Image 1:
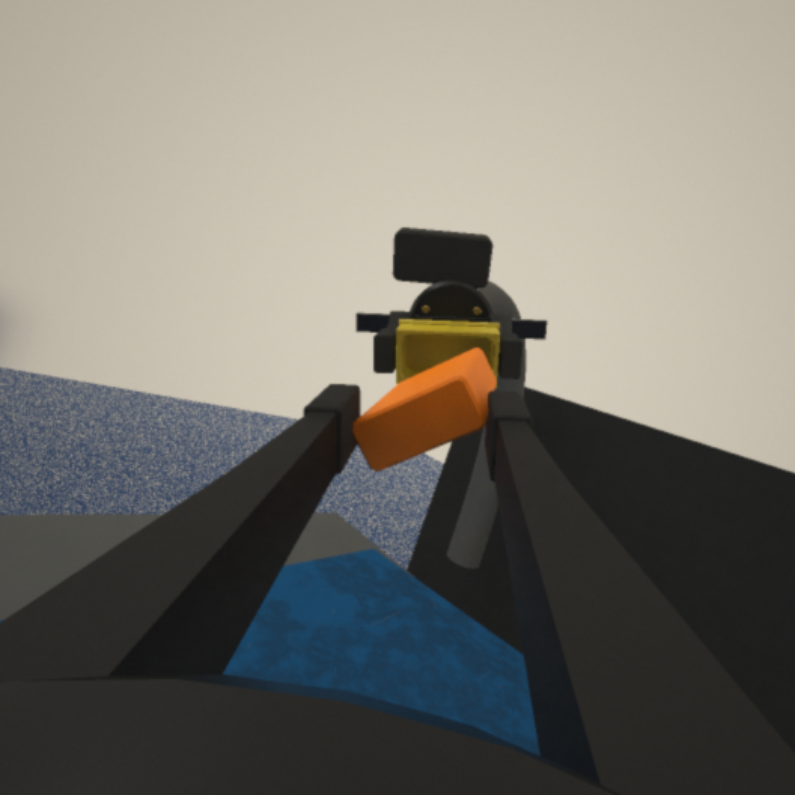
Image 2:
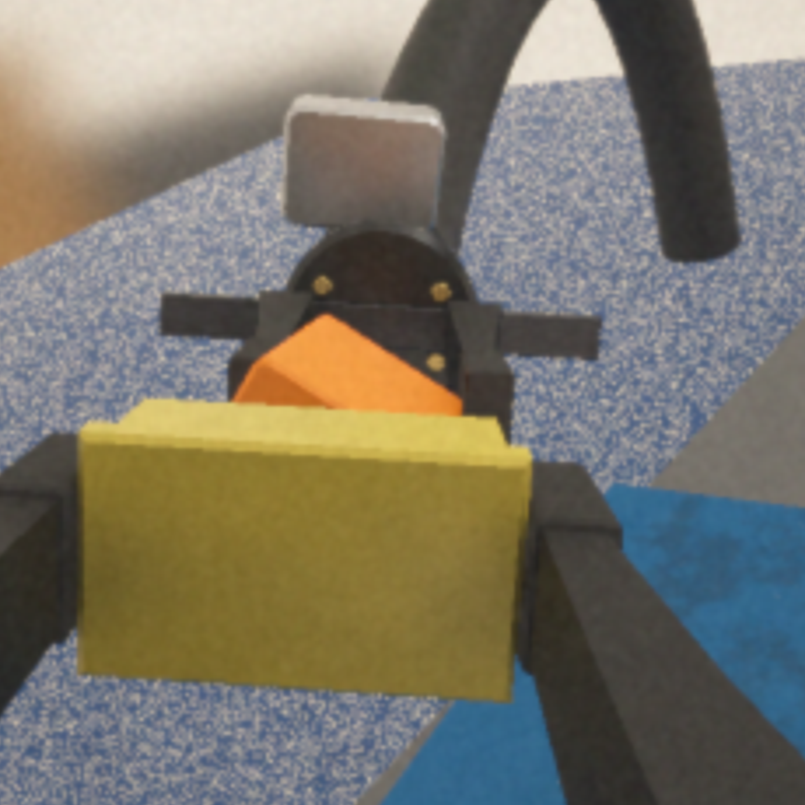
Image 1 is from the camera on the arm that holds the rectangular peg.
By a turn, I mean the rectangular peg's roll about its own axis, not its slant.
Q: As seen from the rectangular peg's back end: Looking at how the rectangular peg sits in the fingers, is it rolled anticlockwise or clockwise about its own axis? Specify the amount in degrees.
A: 28.5° anticlockwise
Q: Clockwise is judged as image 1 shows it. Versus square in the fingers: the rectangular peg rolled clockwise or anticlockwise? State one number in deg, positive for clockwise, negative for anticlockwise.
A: -28.5
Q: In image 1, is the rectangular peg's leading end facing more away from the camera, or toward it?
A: away
